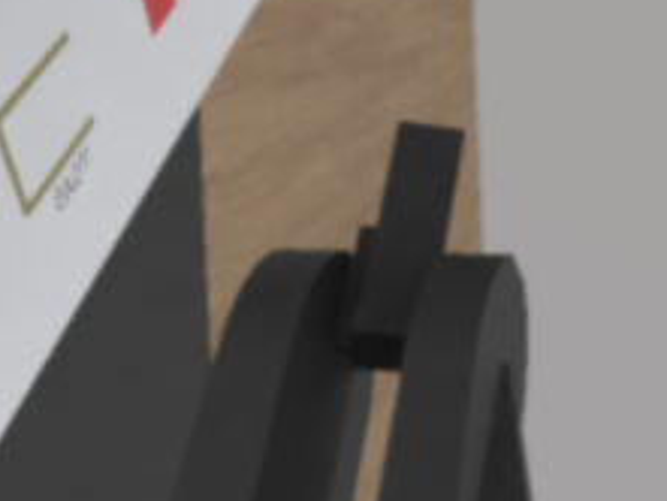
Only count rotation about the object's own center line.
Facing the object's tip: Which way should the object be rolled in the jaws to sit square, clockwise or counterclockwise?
clockwise
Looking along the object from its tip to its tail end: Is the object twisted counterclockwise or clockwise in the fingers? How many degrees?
14.9 deg counterclockwise
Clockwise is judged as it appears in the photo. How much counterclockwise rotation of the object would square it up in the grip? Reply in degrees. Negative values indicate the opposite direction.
+14.9
